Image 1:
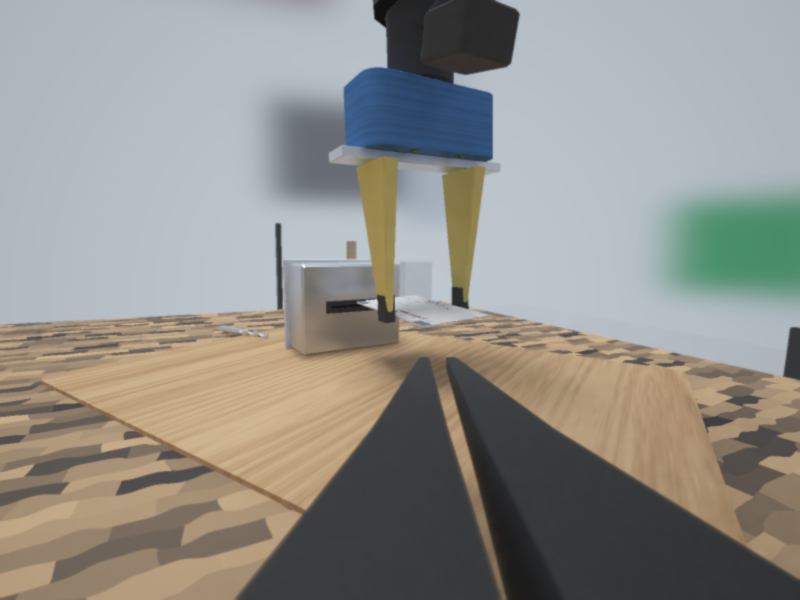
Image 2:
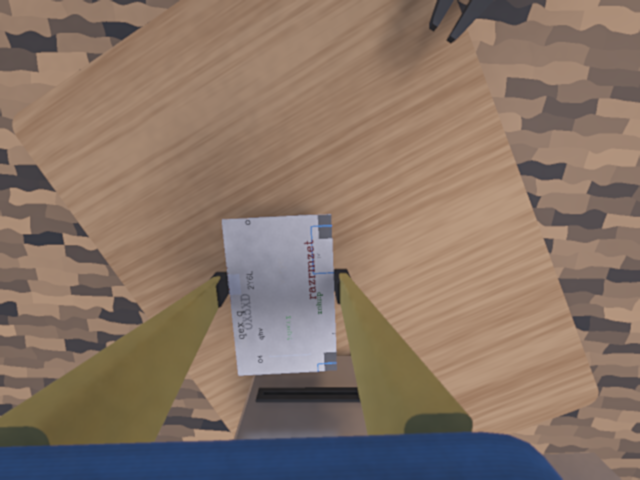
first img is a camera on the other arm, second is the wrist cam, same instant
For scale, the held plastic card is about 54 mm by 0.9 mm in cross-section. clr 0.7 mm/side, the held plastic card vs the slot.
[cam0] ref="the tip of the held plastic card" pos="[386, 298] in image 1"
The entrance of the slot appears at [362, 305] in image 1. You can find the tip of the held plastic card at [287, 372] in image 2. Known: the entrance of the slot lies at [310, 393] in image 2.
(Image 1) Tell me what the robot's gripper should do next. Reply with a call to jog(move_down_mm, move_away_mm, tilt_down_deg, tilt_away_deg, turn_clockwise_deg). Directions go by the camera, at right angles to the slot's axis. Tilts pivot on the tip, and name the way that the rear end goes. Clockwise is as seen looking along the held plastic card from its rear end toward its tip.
jog(9.9, -9.2, -2, -2, 2)
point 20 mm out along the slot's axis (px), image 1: [374, 308]
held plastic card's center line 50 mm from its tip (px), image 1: [423, 310]
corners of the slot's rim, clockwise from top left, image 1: [331, 306], [391, 302], [391, 304], [331, 308]
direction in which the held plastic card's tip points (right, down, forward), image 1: [-0.54, -0.16, 0.82]
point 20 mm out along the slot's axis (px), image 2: [309, 363]
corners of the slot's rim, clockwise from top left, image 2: [264, 391], [356, 391], [357, 394], [263, 394]
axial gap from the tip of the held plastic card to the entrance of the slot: 2.0 cm
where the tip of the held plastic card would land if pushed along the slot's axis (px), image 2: [289, 403]
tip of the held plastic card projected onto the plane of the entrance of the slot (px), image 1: [375, 296]
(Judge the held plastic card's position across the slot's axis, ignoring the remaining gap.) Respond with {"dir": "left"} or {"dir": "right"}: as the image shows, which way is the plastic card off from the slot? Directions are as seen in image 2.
{"dir": "left"}
